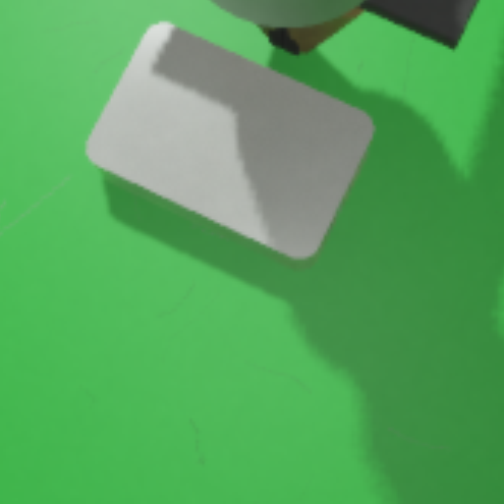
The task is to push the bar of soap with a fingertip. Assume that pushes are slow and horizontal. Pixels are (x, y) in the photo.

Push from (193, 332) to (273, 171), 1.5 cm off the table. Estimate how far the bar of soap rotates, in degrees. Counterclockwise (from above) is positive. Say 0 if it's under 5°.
21
